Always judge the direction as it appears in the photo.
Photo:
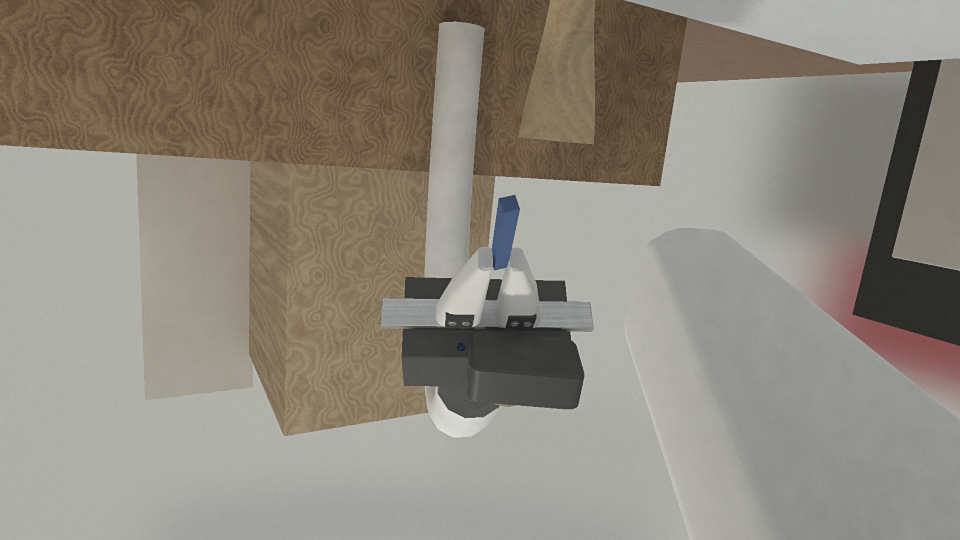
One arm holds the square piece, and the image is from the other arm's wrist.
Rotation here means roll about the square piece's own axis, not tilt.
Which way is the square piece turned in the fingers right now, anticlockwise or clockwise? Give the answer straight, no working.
Anticlockwise
